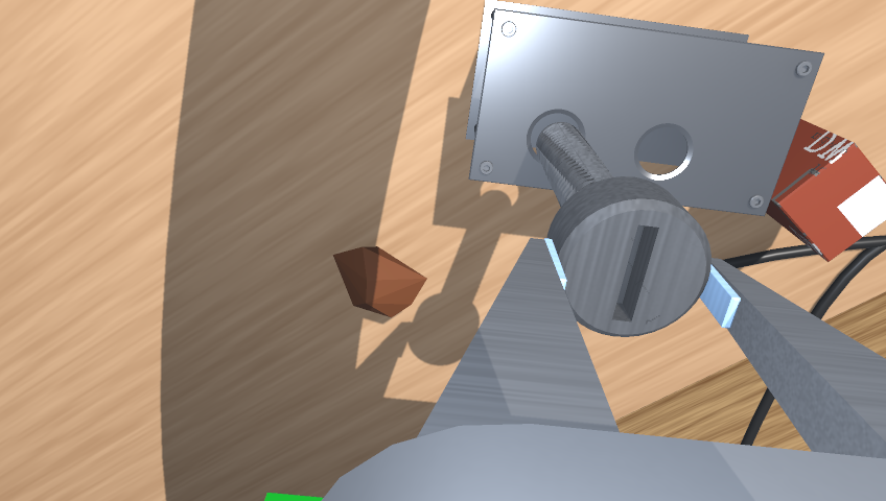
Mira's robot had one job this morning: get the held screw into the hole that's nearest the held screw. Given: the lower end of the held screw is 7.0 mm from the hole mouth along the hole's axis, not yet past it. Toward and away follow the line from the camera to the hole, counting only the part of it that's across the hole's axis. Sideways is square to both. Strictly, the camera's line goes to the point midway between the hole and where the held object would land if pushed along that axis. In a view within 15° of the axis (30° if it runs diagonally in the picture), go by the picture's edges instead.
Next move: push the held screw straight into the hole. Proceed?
Yes. It's lined up and straight, so slide it straight in.
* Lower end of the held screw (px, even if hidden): (559,144)
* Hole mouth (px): (555,138)
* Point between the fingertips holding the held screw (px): (620,260)
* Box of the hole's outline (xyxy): [531, 113, 580, 162]
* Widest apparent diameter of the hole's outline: 51 px
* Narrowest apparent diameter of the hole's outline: 47 px
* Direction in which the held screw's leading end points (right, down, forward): [0.02, -0.42, 0.91]
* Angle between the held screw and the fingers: 0°
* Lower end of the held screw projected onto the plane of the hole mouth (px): (555,139)
